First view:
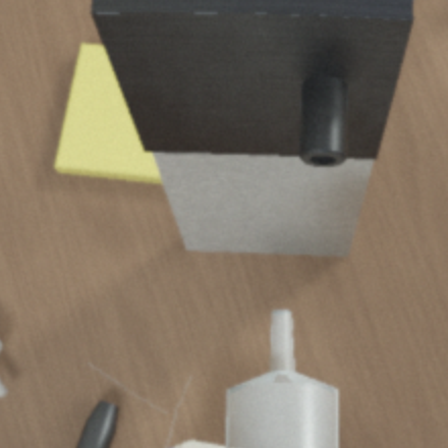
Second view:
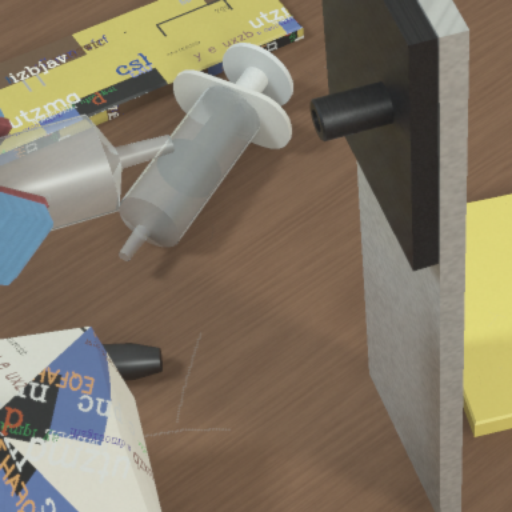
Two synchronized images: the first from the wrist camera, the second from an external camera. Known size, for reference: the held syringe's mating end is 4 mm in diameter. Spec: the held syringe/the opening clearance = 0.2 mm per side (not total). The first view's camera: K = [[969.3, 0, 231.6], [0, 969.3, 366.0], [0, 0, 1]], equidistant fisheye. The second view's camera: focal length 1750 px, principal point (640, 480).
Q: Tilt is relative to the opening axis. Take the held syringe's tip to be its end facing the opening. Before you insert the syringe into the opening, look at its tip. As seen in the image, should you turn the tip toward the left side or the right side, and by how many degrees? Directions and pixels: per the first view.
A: The right side, 3 degrees
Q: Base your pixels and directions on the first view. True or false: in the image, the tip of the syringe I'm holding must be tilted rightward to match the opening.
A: True
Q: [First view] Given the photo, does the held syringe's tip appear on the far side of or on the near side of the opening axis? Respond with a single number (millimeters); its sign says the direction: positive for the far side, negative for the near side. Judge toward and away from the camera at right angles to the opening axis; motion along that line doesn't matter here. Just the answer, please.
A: 2.3
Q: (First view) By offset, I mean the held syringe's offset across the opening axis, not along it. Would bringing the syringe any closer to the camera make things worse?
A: No
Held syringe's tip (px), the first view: (281, 312)
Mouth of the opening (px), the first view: (323, 160)
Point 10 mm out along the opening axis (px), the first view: (321, 217)
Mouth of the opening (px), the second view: (316, 120)
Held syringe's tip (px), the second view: (171, 143)
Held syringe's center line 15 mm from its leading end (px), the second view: (90, 166)
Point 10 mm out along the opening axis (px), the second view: (263, 134)
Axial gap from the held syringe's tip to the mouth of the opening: 25.7 mm
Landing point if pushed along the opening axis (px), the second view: (306, 108)
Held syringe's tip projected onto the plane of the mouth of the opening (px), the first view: (287, 163)
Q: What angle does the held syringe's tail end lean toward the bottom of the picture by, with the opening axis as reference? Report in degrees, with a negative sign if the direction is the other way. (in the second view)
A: 1
